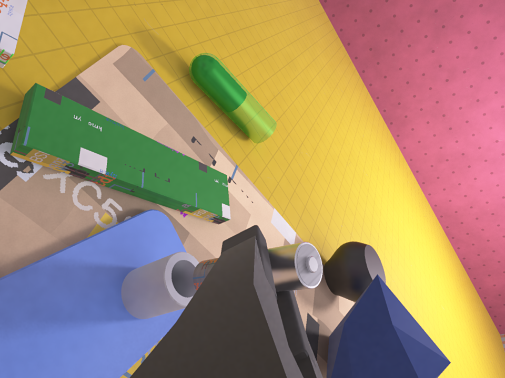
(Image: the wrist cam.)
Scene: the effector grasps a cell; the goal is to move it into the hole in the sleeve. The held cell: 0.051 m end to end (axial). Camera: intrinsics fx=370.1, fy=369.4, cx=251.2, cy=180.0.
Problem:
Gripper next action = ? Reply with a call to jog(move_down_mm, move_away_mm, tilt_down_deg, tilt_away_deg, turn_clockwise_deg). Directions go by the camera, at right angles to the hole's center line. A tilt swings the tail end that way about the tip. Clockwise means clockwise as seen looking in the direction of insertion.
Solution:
jog(-2.7, 2.5, -7, 8, 0)

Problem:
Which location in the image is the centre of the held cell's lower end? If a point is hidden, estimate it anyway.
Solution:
(206, 278)

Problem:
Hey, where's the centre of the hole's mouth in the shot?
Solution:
(186, 278)

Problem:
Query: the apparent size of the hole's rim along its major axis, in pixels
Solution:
38 px

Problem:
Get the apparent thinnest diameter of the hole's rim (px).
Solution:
27 px

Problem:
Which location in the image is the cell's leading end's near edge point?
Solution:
(192, 282)

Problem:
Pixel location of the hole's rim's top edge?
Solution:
(180, 260)

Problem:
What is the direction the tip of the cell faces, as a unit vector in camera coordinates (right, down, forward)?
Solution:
[-0.72, 0.26, 0.65]

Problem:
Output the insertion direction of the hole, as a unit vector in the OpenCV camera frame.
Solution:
[-0.77, 0.37, 0.52]

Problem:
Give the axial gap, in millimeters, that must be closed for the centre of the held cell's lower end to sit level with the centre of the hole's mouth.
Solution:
13.5 mm

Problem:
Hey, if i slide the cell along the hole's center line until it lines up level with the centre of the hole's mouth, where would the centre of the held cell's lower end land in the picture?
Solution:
(183, 286)
